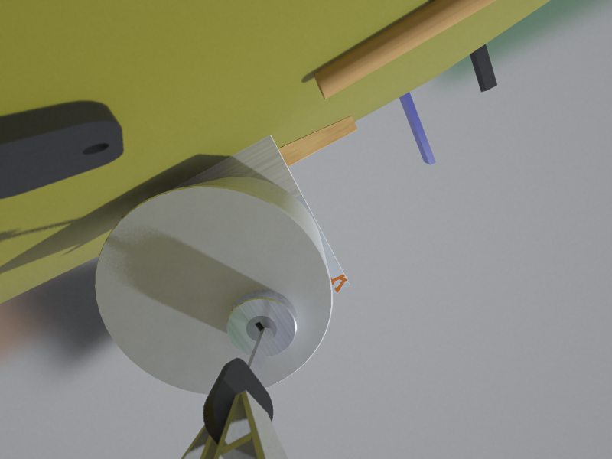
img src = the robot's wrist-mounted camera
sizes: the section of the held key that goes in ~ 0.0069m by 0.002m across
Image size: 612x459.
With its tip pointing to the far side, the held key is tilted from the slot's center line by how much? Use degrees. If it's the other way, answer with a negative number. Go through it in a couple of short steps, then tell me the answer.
Tip at [269, 331]
30 mm back along its center line: [250, 387]
If it were straight, that would be at [257, 397]
The difference has a component of 7.7 px to the near side
At about 2.67 px/mm, that's 7.7 / 2.67 = 2.9 mm
Its back end leans asin(2.9 / 30) = 6° that way, so its tip points to the far side
=> 6
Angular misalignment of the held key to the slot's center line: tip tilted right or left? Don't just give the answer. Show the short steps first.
Tip at [269, 331]
30 mm back along its center line: [250, 387]
If it were straight, that would be at [257, 397]
The difference has a component of 8.8 px left
At about 3.33 px/mm, that's 8.8 / 3.33 = 2.6 mm
Its back end leans asin(2.6 / 30) = 5° that way, so its tip points right
=> Right
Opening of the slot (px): [261, 329]
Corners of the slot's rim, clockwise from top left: [254, 323], [259, 321], [268, 334], [263, 337]
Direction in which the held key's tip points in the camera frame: [0.03, -0.14, 0.99]
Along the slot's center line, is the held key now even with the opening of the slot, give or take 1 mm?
Yes
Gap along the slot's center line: 0.3 mm
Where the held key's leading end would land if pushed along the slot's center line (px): [269, 330]
